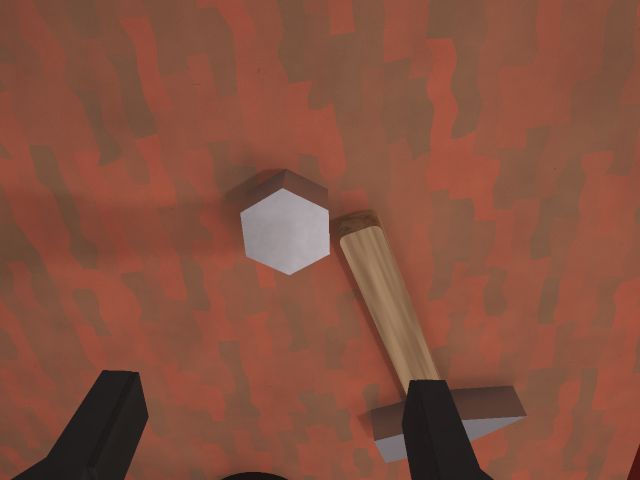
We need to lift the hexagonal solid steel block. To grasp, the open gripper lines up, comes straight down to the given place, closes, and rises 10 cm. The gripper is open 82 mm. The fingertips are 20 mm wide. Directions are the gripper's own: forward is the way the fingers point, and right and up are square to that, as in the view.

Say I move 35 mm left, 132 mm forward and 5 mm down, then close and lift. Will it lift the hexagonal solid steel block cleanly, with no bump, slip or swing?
No.

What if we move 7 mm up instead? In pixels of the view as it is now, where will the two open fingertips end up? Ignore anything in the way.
(141, 378) and (408, 386)

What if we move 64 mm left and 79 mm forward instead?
(62, 254) and (240, 260)

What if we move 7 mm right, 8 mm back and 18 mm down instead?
(166, 455) and (423, 462)

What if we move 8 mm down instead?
(148, 412) and (401, 419)

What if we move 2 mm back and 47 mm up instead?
(114, 274) and (429, 284)

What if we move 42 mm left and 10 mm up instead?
(0, 367) and (273, 375)

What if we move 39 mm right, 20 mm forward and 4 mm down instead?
(273, 360) and (501, 367)
